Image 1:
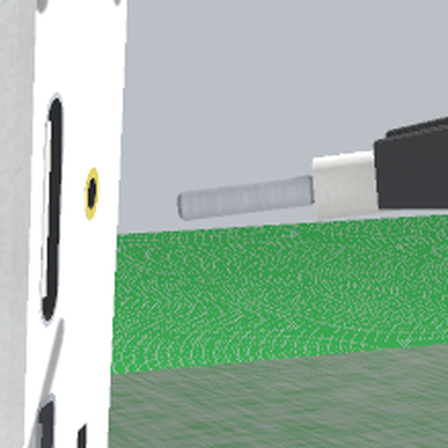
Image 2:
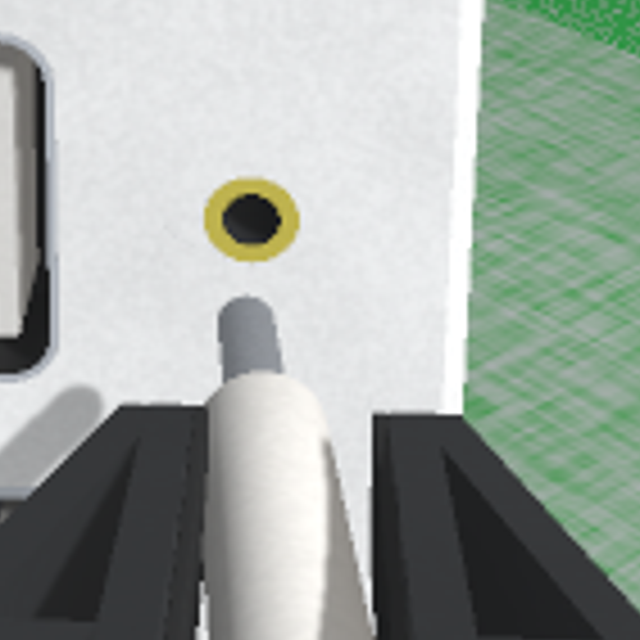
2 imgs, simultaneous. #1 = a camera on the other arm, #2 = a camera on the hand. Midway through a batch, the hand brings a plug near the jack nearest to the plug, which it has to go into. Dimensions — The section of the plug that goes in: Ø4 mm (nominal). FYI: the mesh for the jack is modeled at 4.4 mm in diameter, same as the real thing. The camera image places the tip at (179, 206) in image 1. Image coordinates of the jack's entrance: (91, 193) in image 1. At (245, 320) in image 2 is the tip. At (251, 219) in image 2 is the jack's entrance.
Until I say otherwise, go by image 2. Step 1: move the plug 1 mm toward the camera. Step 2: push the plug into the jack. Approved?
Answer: Not yet. Swing the plug's back end 4° left and 10° away from the camera, pivoting on its tip. Then make that move, and guide it straight in.
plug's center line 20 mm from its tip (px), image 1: (331, 187)
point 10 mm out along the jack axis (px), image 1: (163, 197)
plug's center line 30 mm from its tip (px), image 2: (275, 531)
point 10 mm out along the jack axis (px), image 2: (246, 289)
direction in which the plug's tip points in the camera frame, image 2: [-0.03, -0.14, 0.99]
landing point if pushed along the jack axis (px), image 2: (251, 233)
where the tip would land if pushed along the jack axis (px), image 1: (91, 201)
